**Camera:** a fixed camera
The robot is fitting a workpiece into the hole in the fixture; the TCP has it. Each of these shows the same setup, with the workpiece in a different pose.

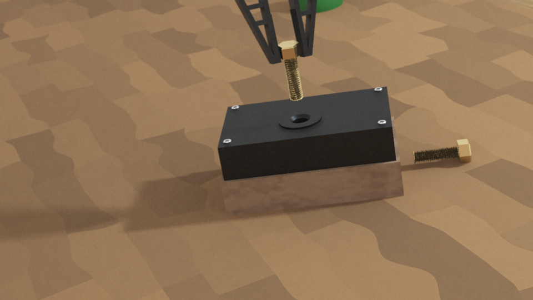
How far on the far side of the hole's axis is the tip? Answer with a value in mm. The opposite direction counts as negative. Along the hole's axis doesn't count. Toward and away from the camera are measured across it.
0
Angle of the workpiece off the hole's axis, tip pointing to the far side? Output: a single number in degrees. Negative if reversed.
0
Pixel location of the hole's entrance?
[300, 118]

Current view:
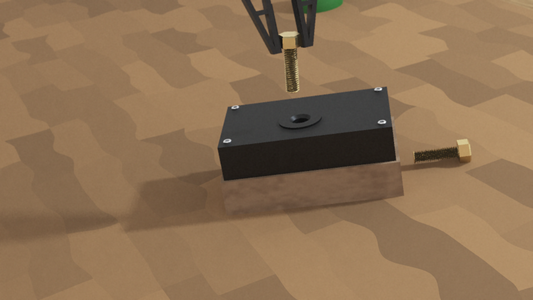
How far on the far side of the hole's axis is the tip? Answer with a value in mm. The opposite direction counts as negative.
-4
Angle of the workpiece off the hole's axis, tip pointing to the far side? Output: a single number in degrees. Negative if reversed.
-3
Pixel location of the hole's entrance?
[300, 118]

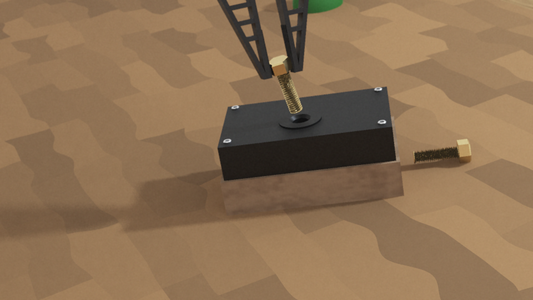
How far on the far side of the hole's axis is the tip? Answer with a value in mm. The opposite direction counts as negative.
1
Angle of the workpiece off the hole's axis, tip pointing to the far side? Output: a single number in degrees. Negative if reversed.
2
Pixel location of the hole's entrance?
[300, 118]

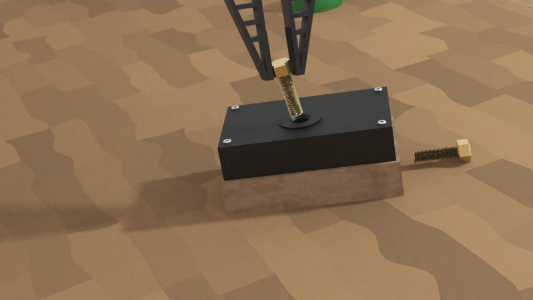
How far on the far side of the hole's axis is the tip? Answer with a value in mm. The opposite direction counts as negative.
-1
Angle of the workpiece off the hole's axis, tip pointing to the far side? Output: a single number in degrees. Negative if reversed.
-2
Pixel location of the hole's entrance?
[300, 118]

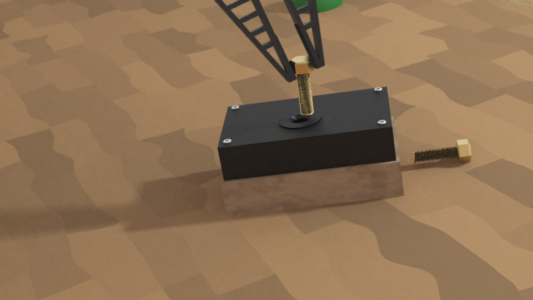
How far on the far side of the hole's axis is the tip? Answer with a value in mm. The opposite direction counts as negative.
0
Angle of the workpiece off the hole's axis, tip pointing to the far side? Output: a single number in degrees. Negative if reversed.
0
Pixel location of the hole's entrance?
[300, 118]

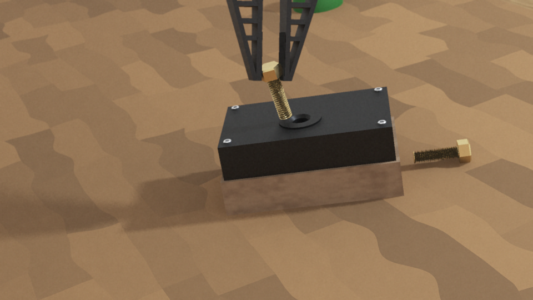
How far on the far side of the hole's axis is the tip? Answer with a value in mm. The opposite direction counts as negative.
1
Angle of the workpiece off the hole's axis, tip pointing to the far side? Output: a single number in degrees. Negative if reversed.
1
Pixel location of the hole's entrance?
[300, 118]

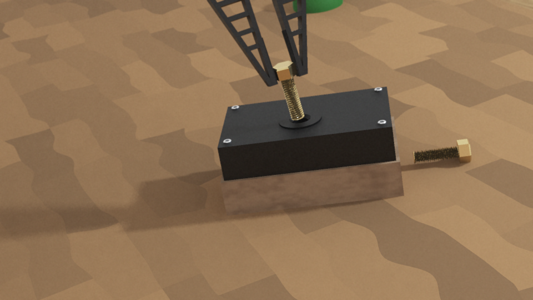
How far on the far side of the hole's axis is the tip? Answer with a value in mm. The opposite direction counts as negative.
-2
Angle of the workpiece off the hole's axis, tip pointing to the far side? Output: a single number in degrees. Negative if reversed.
-1
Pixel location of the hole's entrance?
[300, 118]

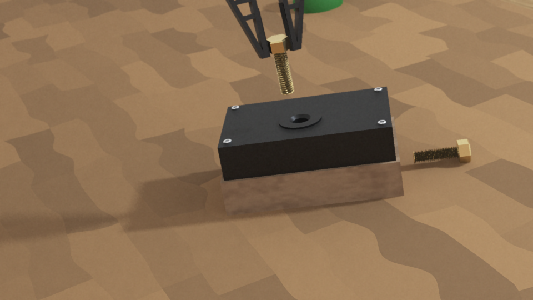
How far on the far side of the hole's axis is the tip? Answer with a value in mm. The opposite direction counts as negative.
-1
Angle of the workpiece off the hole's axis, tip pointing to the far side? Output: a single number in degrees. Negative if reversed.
0
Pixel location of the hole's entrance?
[300, 118]
